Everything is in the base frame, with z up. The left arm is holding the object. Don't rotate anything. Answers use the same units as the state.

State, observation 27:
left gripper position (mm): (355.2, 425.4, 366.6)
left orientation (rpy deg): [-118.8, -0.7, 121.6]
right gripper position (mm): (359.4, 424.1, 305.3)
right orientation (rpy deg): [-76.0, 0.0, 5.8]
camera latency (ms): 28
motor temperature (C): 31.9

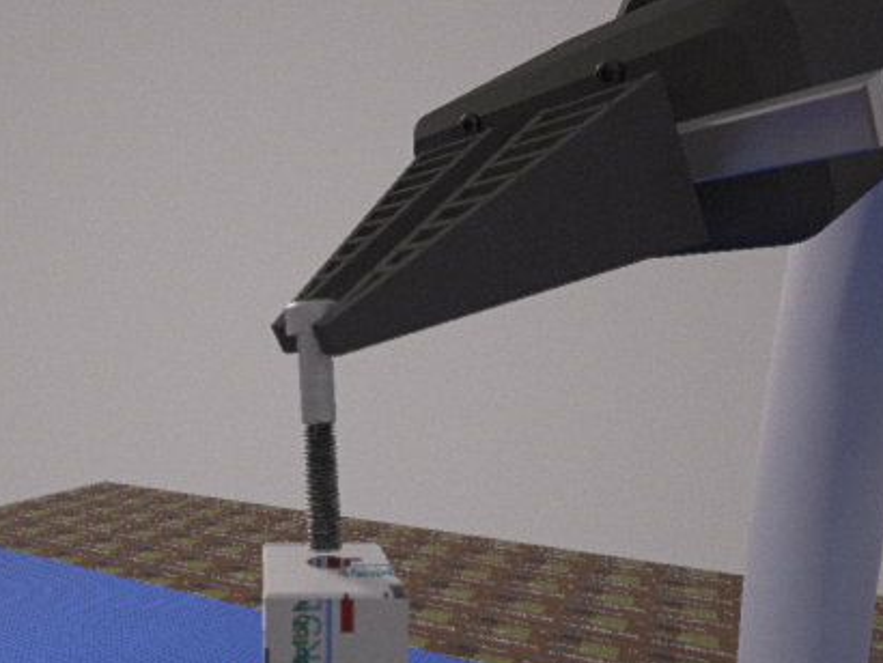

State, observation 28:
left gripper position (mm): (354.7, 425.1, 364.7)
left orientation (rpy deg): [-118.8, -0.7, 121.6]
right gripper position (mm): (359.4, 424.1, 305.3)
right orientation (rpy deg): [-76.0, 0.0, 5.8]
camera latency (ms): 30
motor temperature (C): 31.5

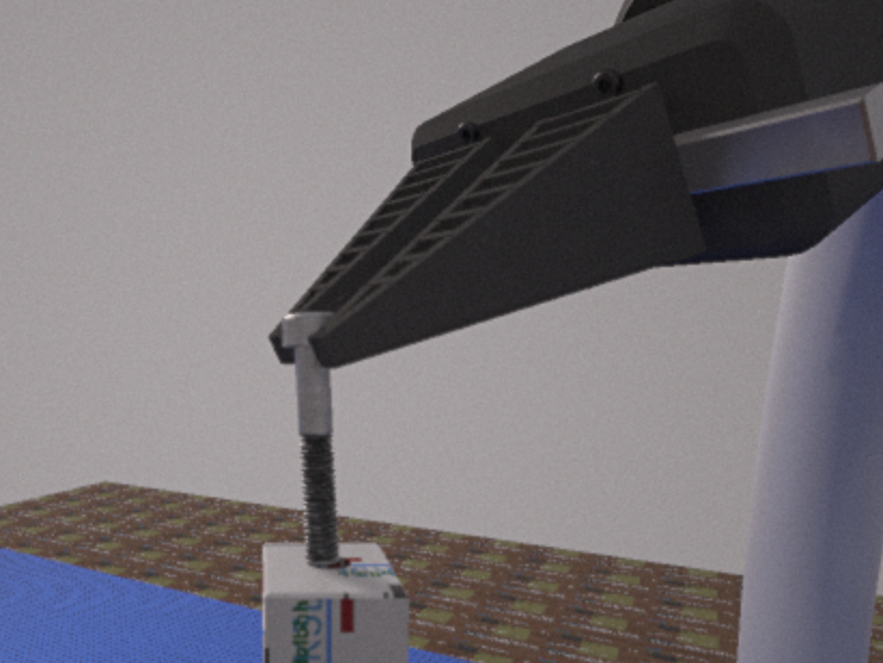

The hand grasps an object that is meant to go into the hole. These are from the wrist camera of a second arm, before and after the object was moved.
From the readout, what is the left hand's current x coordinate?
354.7 mm
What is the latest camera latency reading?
30 ms
